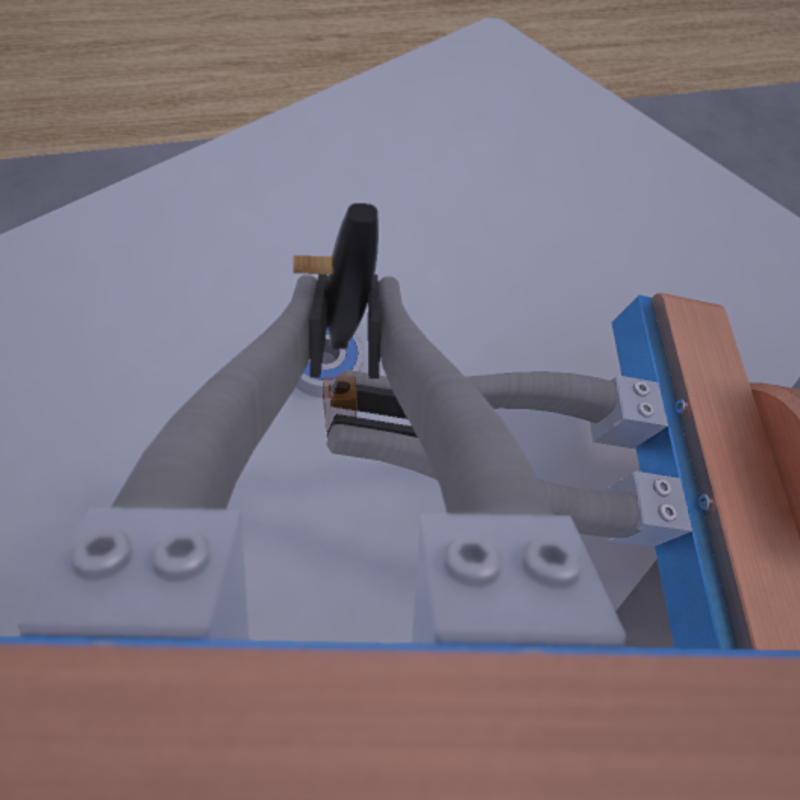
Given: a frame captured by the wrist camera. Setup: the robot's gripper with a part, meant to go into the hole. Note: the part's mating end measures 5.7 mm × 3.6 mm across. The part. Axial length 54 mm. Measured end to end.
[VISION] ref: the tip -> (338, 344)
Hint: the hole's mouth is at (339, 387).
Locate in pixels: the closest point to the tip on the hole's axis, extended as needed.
(338, 358)
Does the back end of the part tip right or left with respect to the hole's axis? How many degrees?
right, 6.2°
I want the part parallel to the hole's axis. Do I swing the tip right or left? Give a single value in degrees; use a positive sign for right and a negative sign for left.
6.2
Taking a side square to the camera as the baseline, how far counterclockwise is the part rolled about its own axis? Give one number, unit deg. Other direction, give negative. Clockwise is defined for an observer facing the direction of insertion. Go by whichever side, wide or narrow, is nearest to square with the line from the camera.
11.4
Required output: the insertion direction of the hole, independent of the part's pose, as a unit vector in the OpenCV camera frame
[-0.01, 0.54, 0.84]
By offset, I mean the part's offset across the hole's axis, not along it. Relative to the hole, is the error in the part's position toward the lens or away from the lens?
Away from the lens
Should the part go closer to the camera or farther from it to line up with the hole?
Closer
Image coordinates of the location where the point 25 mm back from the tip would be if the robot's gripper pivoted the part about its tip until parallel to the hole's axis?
(337, 292)
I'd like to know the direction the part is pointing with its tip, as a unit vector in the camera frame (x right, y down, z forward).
[-0.12, 0.54, 0.83]
